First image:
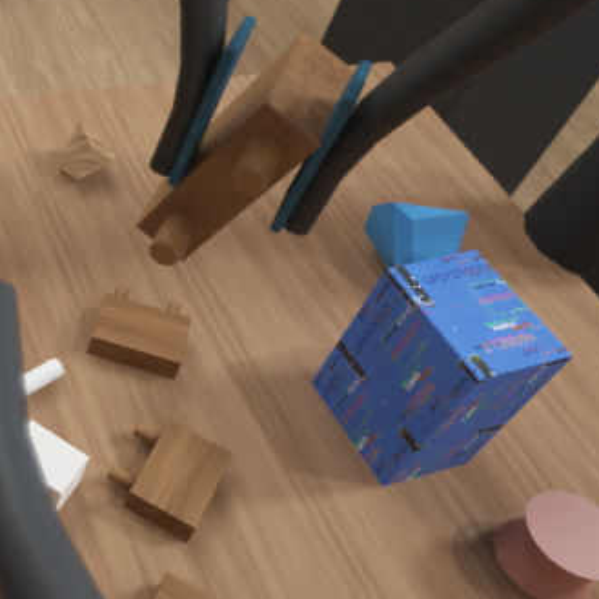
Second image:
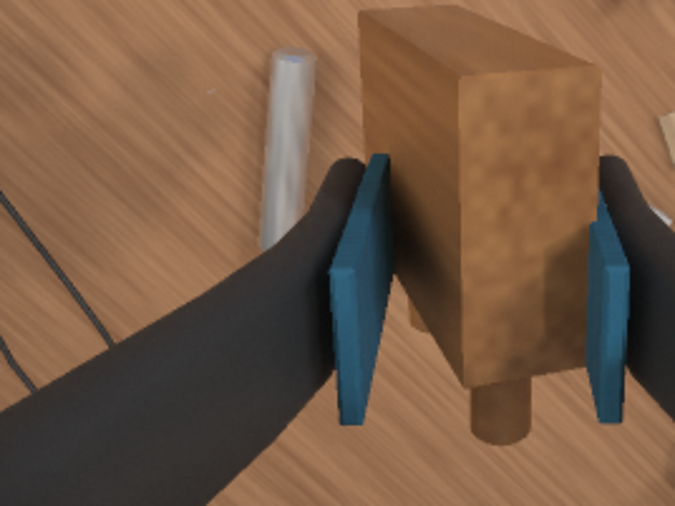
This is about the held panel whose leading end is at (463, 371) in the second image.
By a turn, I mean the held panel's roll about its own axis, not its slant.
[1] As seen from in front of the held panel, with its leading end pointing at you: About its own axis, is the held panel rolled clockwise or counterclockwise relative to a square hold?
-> Clockwise

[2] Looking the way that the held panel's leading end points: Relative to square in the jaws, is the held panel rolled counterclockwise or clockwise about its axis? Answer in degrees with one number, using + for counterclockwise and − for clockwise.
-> 18
